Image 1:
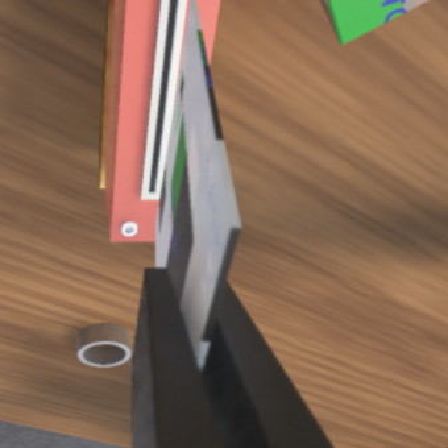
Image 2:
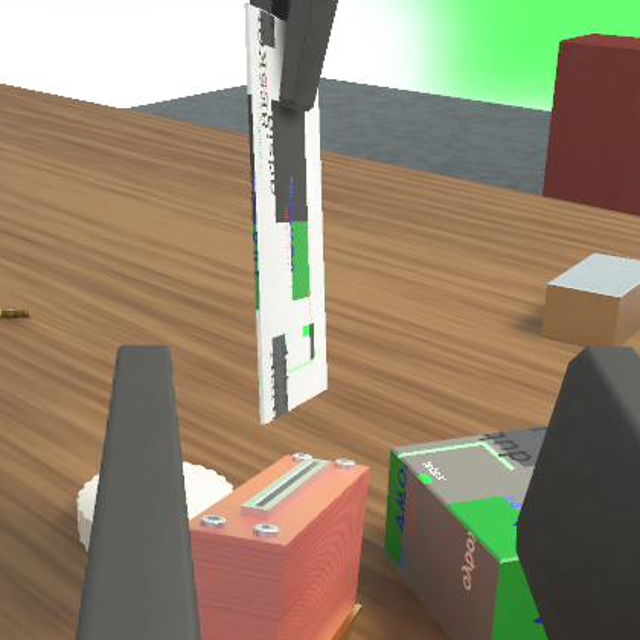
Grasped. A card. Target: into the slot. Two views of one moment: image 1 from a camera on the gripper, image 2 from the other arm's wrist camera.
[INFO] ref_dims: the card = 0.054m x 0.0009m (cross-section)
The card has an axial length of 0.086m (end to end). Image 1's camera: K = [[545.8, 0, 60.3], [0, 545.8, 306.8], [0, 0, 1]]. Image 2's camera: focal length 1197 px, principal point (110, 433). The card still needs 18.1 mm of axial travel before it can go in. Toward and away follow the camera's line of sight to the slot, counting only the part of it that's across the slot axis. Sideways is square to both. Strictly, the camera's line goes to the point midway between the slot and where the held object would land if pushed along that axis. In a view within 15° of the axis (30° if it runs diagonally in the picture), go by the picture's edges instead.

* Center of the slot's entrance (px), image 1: (162, 99)
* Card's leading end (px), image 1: (172, 125)
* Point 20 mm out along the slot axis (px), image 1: (173, 129)
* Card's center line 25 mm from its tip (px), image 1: (174, 175)
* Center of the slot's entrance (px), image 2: (289, 481)
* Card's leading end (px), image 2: (296, 405)
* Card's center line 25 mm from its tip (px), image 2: (293, 298)
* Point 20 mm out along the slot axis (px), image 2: (297, 397)
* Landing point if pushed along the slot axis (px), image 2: (289, 481)
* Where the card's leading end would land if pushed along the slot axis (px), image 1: (162, 97)
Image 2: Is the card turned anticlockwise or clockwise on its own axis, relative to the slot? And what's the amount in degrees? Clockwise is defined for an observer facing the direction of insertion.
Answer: Clockwise, 1 degree
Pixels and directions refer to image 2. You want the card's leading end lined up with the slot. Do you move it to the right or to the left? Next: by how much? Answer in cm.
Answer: 0.0 cm
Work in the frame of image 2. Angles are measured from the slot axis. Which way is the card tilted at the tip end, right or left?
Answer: Right
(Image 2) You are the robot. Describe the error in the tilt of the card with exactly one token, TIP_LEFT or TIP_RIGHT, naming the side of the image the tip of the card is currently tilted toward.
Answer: TIP_RIGHT
